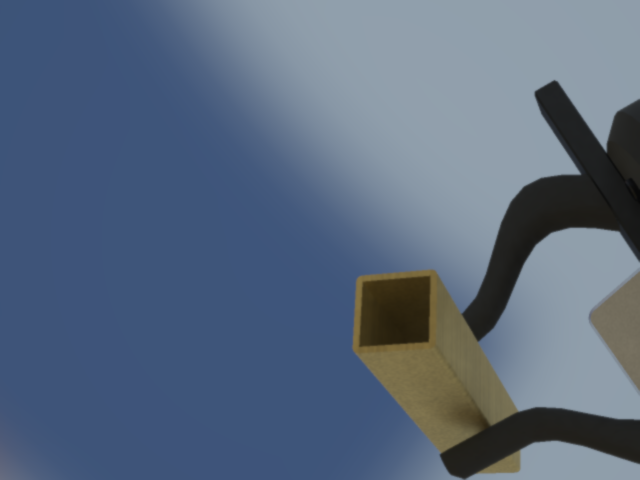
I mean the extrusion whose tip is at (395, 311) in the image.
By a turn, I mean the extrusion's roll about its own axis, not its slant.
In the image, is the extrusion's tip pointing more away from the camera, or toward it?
Toward

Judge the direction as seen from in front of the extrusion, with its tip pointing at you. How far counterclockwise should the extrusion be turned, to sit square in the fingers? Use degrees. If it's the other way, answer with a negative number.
26.4

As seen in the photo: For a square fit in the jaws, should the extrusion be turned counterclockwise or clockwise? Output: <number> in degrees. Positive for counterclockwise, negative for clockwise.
26.4
